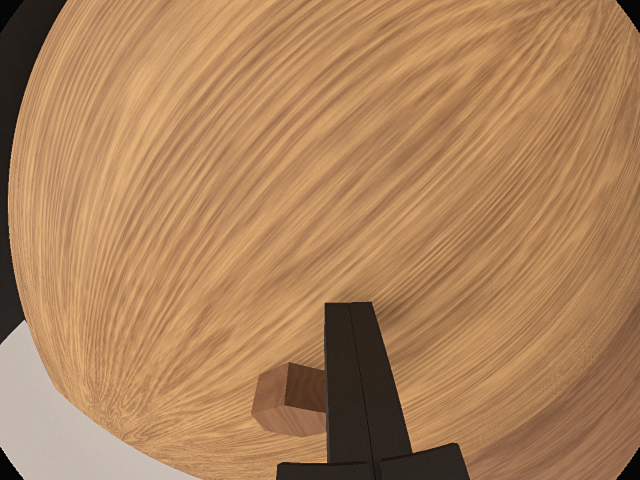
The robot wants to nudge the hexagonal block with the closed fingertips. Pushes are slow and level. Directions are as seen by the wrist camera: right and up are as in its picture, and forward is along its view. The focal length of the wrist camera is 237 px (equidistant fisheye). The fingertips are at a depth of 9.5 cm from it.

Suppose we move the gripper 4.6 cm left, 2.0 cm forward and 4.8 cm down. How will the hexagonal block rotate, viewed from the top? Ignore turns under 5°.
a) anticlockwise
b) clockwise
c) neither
a
